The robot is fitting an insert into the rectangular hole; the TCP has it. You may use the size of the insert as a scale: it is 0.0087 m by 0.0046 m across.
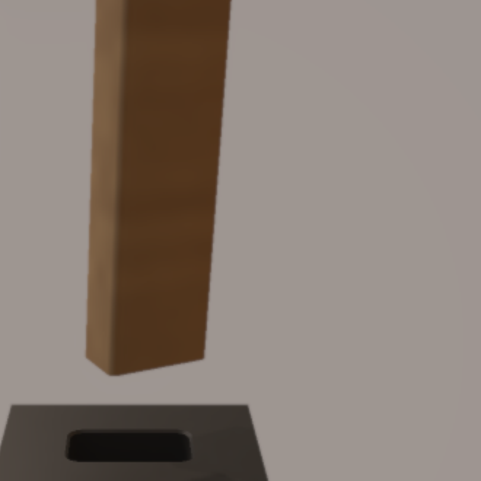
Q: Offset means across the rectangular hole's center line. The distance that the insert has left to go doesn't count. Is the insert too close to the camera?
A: No.
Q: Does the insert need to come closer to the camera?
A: Yes.
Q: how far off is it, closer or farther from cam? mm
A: farther, 1.8 mm
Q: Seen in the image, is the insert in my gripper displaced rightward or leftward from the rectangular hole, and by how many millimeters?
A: Rightward, 1.2 mm
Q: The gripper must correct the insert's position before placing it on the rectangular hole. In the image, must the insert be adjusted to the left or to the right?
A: To the left
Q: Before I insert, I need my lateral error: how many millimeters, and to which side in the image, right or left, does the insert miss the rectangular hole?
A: 1.2 mm, right
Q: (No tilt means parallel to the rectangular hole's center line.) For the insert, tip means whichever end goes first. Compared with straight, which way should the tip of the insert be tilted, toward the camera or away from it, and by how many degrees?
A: Toward the camera, 3°
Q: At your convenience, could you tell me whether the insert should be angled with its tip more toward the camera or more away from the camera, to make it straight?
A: Toward
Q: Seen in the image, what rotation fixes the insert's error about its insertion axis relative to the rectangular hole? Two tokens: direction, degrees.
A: clockwise 30
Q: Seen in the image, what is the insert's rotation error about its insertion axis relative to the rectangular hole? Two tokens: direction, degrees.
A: anticlockwise 30
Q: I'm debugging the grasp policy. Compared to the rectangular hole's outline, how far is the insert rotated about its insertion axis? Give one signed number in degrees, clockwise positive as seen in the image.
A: -30°
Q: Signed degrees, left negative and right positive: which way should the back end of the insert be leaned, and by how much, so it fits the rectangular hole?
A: -2°
